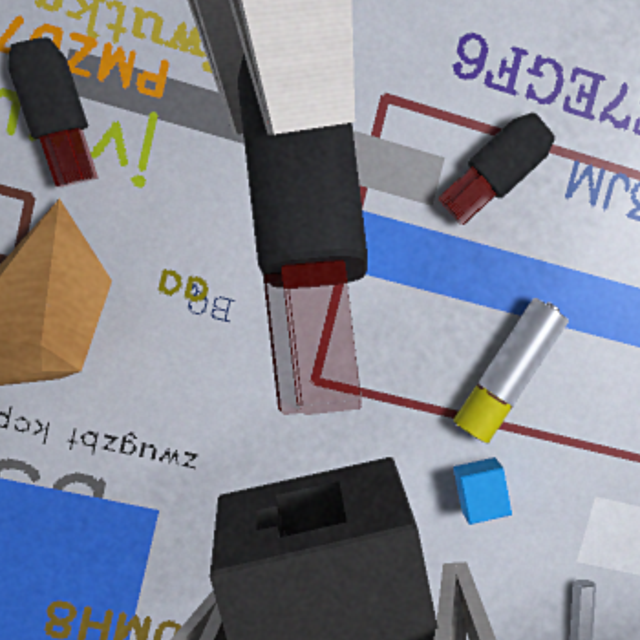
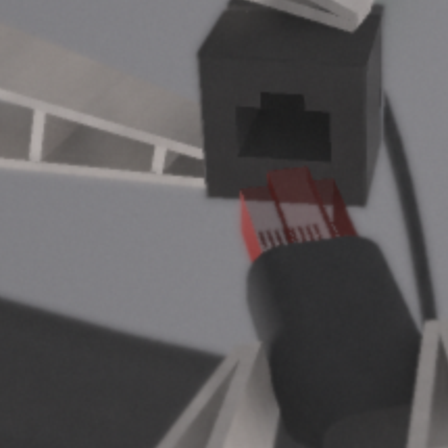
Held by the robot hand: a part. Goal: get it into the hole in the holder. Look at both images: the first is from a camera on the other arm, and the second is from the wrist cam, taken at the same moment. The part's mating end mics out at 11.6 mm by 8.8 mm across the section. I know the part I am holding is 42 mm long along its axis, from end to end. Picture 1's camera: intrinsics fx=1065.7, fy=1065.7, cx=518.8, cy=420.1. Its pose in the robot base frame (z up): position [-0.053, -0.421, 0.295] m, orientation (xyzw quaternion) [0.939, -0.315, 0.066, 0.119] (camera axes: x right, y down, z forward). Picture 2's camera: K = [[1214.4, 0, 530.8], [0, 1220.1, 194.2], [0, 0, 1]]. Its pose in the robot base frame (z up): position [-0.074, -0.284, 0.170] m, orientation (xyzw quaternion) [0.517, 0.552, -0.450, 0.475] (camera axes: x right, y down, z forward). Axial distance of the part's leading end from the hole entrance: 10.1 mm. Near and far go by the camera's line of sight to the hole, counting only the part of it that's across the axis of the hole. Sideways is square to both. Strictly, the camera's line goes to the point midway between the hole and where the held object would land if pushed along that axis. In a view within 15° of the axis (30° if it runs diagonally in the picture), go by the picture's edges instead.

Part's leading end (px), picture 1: (331, 408)
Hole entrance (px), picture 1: (310, 508)
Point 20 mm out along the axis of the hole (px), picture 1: (268, 334)
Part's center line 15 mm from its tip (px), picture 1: (315, 273)
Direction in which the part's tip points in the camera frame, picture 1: [0.12, 0.99, -0.06]
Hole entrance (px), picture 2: (283, 134)
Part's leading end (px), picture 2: (286, 204)
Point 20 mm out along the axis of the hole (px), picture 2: (253, 210)
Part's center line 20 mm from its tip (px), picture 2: (325, 303)
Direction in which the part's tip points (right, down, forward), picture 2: [-0.37, -0.56, 0.74]
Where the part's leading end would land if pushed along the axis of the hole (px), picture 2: (300, 166)
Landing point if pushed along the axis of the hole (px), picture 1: (349, 492)
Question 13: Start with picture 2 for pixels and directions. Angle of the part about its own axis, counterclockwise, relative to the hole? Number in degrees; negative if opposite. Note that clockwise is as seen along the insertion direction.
-1.9
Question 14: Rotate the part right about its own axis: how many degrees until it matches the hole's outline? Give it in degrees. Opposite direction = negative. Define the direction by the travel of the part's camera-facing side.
-1.9
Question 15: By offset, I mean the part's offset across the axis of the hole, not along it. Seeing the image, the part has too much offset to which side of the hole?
The right
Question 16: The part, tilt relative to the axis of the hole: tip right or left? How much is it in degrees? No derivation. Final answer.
22.8 deg left
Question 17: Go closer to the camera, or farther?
Closer.
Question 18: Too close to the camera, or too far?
Too far.
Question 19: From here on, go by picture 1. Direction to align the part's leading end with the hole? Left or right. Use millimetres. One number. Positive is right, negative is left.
-5
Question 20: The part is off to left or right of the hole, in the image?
Right
